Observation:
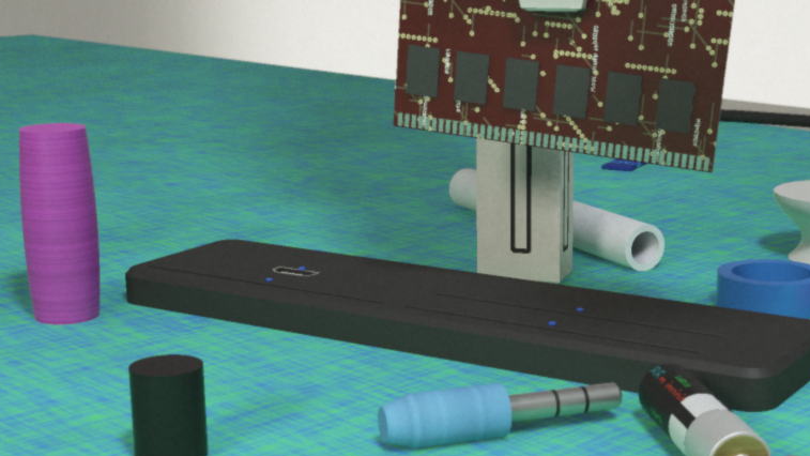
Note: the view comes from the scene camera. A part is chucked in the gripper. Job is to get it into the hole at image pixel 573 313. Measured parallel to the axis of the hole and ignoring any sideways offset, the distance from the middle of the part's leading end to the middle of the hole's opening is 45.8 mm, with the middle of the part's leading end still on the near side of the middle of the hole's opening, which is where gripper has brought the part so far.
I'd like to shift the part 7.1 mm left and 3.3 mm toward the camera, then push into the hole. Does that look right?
No. That move goes the wrong way. Swing the part's back end 5° left and 5° away from the camera, pivoting on its bottom. Roll it 14° clockwise, as seen from its back end. Move the part 7.1 mm right and 3.3 mm toward the camera. Then slide it straight in.
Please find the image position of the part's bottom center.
(548, 148)
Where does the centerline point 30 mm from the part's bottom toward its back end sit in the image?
(558, 38)
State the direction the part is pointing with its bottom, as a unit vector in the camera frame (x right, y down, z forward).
[-0.07, 0.93, 0.35]
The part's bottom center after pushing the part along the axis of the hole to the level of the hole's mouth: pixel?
(547, 310)
